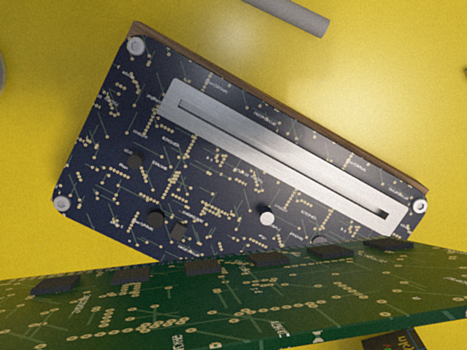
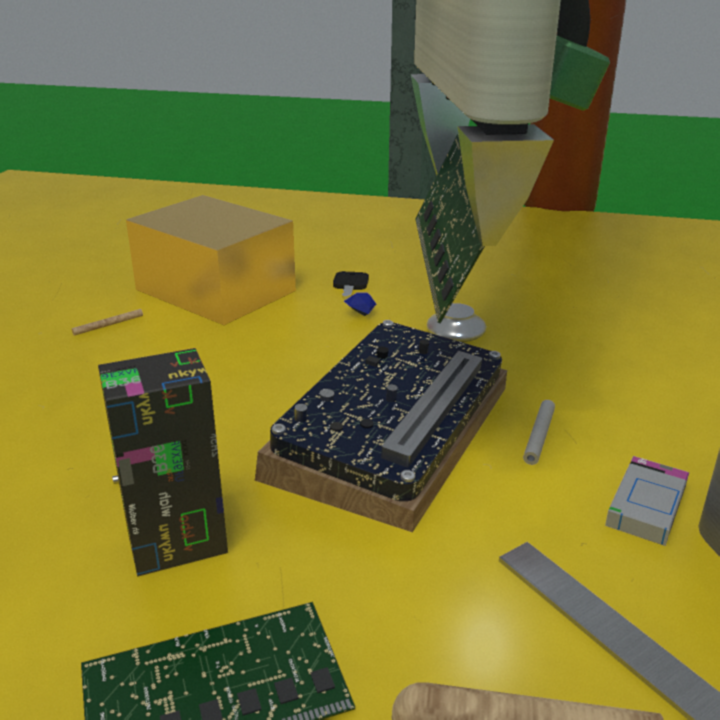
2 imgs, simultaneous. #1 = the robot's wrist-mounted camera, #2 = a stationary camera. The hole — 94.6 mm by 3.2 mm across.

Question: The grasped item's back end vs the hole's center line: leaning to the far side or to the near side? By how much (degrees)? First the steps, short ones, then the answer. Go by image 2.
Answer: If it were straight, the grasped item would be seen about 66° from end-on
It's seen about 61° from end-on
Its back end leans 66 - 61 = 5° to the near side, so its leading end points to the far side
Answer: Near side, 5°
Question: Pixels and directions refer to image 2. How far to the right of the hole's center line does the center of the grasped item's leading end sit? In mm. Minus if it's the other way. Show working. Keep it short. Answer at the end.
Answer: Leading end at (426, 267), hole at (436, 397)
Gap along the axis ≈ 61.5 mm
Pushed straight in, it lands at (414, 368)
Its miss has a component of 26.1 px left
Scale that way ≈ 1.86 px/mm
Offset = 26.1 / 1.86 = 14.0 mm
Answer: -14.0
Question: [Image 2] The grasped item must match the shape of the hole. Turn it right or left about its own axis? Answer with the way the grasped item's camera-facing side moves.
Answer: Left
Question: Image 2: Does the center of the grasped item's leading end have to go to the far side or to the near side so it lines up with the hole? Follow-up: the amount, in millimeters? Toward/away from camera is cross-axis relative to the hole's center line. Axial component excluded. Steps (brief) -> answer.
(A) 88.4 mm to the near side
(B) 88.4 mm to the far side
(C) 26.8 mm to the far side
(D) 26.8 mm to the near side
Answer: Image 2: leading end at (426, 267), hole at (436, 397)
Image 1: leading end at (210, 258), hole at (288, 162)
Let g be the gap along the axis, d the offset away from image 2's camera, and s the offset to the right in image 2
s ≈ -14.0 mm
In image 2 it looks 65.9 mm out along the axis: 0.84 g + 0.55 d + 0.01 s = 65.9
In image 1 it looks 8.9 mm out along the axis: 0.29 g - 0.68 d - 0.67 s = 8.9
Solving: g = 61.1 mm, d = 26.8 mm
Answer: D
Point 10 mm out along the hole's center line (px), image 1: (292, 169)
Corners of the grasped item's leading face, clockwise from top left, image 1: (13, 278), (375, 236), (376, 242), (14, 285)
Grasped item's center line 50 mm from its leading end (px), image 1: (262, 331)
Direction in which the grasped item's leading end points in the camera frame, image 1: [-0.18, 0.03, 0.98]
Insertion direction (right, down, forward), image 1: [-0.03, -0.27, 0.96]
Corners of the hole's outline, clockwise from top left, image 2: (463, 358), (469, 360), (404, 445), (397, 442)
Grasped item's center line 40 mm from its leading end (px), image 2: (461, 202)
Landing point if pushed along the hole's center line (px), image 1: (214, 184)
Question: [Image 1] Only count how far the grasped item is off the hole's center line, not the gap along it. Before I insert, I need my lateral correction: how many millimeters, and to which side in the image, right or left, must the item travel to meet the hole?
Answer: 30.0 mm, right
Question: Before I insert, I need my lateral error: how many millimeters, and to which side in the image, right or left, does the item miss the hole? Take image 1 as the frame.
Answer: 30.0 mm, left
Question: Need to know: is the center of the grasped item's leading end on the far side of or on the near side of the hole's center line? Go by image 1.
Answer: Far side
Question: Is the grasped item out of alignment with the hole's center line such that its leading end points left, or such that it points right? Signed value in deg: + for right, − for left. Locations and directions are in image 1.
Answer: -13
